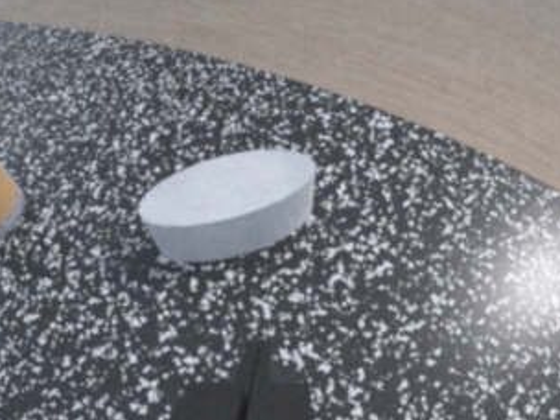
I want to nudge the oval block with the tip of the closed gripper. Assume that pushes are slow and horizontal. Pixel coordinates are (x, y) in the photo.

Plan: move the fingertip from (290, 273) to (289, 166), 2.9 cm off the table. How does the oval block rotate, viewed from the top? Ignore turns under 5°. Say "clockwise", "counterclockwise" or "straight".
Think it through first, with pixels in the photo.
In the photo, it goes mostly up.
The center of mass is at (231, 206). Projected to the push's height, it's at (229, 199).
The push's line passes right of the center of mass.
Pushing up, right of the center of mass, turns it counterclockwise.
Answer: counterclockwise
